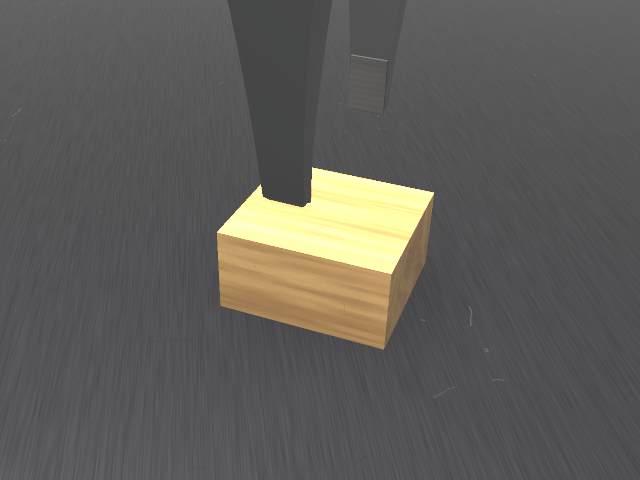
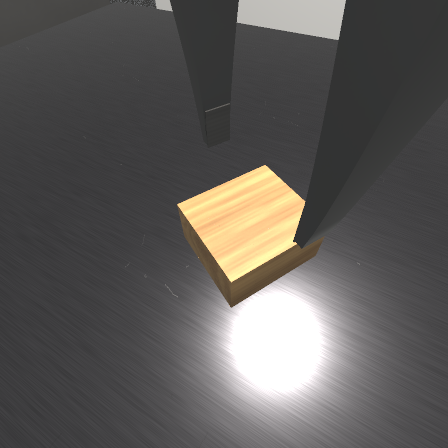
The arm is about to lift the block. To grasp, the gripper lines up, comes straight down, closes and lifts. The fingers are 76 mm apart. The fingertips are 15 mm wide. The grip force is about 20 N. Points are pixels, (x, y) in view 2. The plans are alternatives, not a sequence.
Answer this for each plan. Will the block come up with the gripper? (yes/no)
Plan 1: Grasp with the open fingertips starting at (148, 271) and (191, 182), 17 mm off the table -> no
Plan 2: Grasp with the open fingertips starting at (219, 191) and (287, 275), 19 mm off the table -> yes
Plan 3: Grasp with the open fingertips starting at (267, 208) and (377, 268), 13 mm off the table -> no
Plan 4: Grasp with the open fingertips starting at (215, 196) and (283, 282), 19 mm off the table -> yes
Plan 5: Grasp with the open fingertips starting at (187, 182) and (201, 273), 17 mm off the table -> no
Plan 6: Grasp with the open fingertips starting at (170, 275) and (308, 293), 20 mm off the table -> no
